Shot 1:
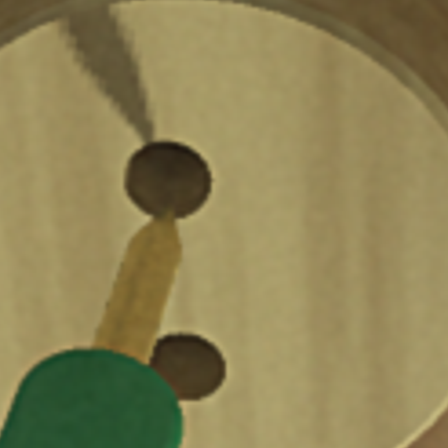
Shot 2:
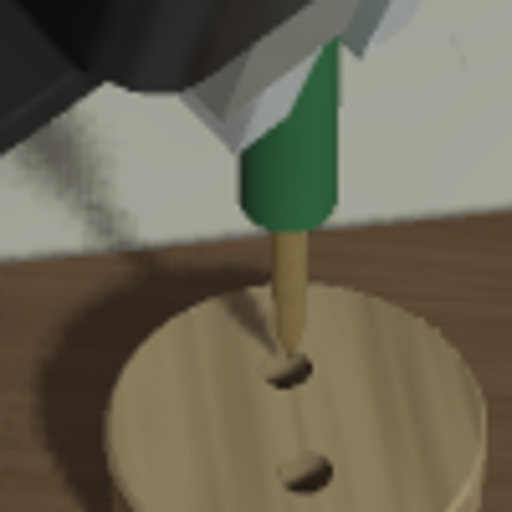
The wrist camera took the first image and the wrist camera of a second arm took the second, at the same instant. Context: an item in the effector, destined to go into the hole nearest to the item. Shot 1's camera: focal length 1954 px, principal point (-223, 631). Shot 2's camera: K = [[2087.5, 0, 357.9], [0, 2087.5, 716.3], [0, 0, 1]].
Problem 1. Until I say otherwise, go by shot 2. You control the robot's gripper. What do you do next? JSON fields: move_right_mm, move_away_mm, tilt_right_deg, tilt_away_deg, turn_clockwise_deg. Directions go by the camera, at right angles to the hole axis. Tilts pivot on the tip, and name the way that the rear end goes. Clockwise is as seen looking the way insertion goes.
{"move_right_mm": -0.7, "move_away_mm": 0.8, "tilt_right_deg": 0, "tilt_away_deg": 0, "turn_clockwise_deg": 0}
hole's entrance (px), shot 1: (167, 180)
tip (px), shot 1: (169, 208)
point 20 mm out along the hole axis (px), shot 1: (119, 317)
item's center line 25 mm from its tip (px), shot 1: (107, 389)
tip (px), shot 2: (290, 358)
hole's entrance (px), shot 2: (285, 368)
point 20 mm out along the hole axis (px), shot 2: (283, 261)
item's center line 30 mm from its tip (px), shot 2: (288, 189)
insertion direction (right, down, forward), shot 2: [-0.02, 0.54, 0.84]
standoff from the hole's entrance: 2.8 mm
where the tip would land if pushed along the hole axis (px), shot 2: (290, 372)
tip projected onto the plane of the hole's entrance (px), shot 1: (175, 190)
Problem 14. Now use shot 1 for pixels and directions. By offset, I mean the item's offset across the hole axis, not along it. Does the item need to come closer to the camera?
Yes.
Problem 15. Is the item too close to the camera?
No.
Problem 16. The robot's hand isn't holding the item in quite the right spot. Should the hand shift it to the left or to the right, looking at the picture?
It should shift it to the left.
